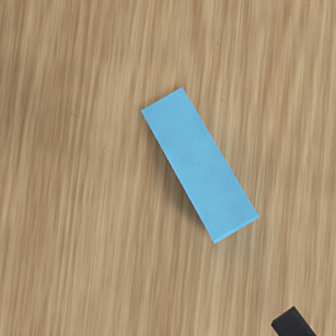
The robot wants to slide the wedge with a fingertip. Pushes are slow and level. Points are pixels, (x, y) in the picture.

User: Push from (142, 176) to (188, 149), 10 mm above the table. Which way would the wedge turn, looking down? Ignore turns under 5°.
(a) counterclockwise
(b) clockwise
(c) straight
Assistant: b

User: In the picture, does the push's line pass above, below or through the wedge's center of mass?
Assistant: Above it

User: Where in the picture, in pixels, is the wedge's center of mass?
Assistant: (208, 181)

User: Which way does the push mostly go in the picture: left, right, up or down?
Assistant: right
